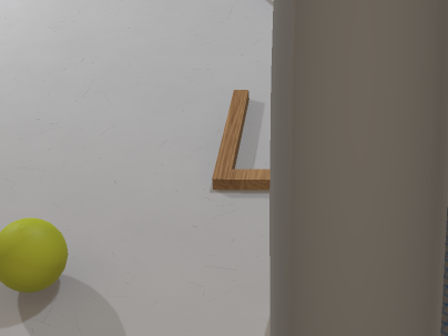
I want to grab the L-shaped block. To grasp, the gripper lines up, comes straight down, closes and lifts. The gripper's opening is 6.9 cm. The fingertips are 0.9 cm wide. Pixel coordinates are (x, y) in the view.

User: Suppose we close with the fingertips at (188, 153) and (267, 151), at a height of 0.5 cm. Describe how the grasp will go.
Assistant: It's held firmly, and lifts cleanly.
